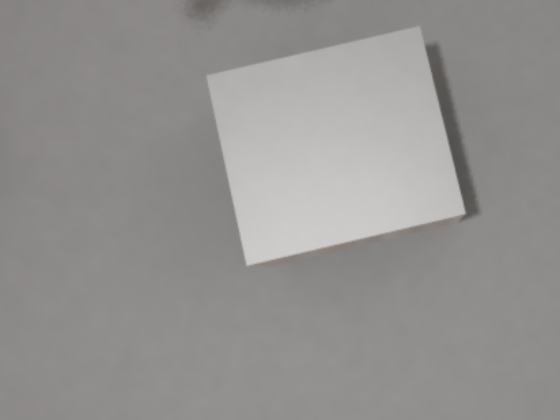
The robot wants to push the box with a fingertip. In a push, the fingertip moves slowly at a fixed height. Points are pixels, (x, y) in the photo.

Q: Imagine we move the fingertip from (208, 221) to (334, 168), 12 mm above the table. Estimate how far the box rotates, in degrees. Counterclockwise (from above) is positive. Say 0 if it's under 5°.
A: 0

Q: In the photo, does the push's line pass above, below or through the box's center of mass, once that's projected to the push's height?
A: Through it
